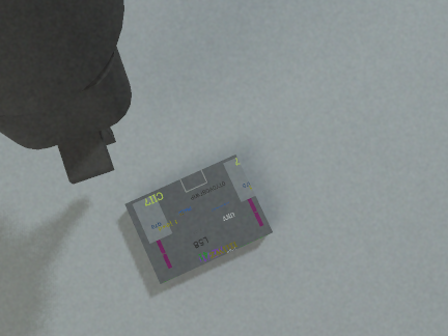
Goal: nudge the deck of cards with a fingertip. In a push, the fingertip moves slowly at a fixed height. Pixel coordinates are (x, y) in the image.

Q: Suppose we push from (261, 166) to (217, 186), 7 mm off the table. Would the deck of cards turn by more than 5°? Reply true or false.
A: true
